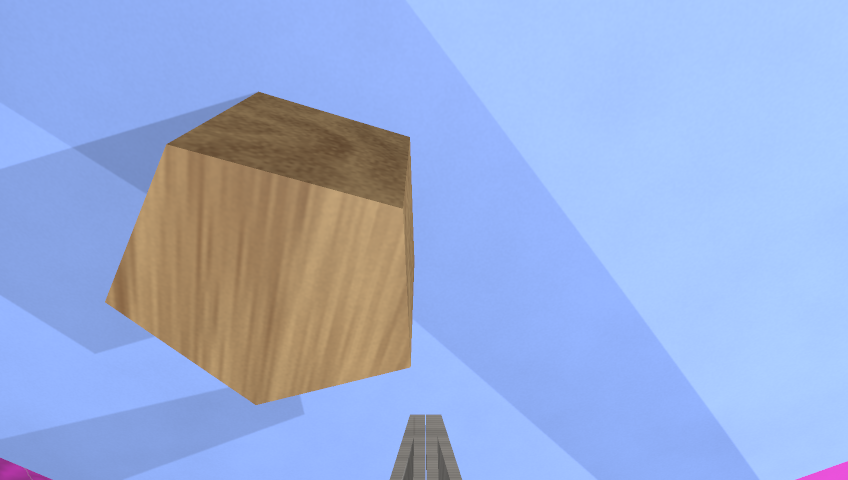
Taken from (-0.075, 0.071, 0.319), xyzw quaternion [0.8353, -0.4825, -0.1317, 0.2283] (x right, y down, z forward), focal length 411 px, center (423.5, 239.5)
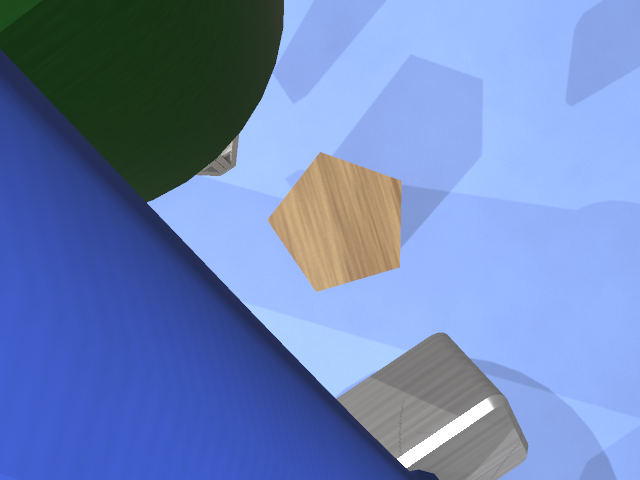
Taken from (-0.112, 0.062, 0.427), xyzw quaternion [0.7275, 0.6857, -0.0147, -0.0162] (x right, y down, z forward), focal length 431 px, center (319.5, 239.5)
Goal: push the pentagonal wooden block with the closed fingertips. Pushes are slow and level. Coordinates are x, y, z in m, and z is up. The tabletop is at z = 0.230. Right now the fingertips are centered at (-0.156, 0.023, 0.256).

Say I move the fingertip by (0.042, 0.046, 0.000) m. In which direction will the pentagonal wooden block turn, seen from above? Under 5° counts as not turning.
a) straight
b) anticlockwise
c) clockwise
b
